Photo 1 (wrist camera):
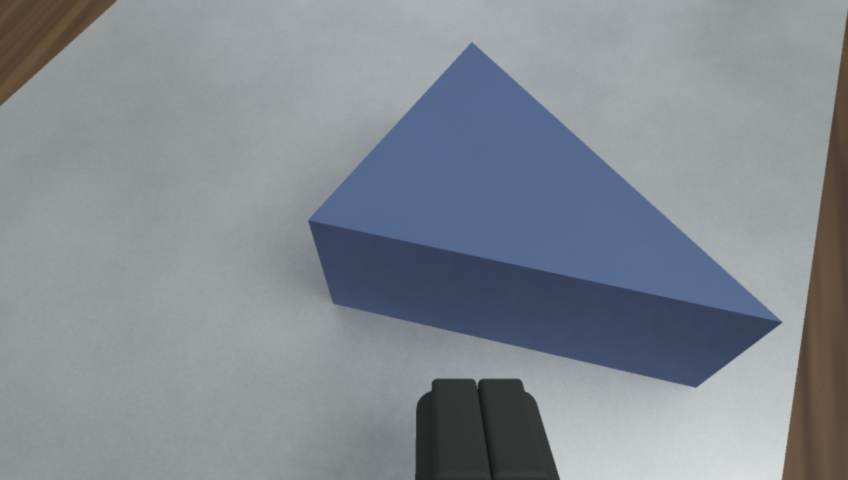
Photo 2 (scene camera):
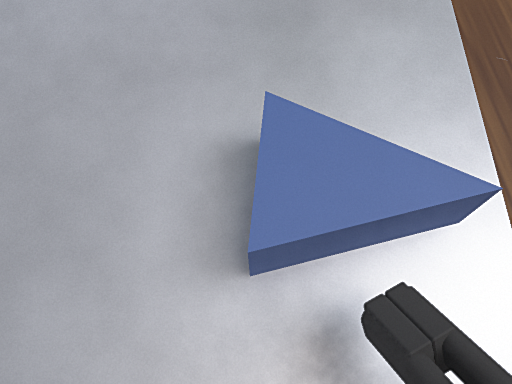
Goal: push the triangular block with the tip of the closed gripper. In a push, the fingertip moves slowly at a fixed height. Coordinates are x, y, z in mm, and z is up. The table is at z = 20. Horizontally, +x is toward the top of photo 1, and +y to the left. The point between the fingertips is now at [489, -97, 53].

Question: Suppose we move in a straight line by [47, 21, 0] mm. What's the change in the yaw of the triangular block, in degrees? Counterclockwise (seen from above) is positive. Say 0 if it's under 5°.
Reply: -25
